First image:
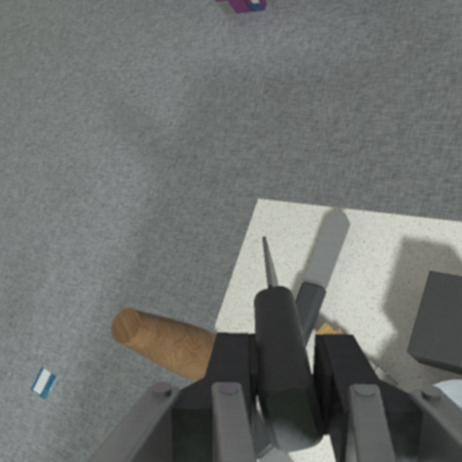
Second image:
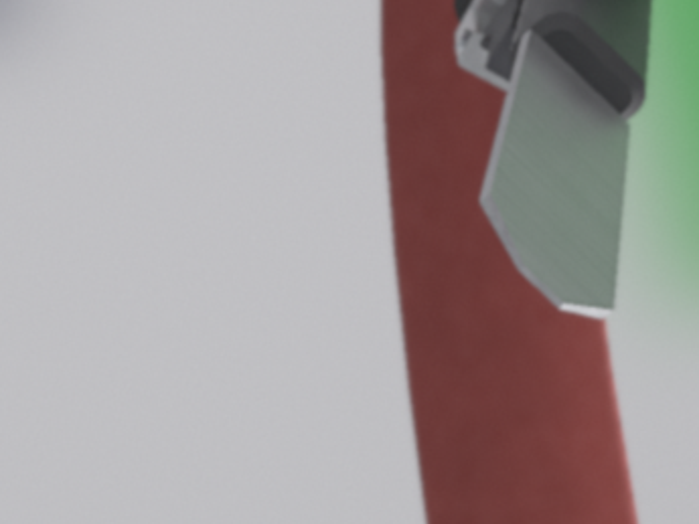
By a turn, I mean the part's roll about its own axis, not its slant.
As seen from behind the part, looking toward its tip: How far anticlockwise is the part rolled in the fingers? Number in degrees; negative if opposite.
+16
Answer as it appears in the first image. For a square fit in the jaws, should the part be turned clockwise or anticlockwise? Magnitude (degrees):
clockwise, 16 degrees
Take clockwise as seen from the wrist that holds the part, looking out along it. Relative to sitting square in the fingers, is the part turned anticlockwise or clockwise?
anticlockwise
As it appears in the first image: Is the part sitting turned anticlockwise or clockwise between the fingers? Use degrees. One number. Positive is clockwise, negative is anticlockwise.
-16
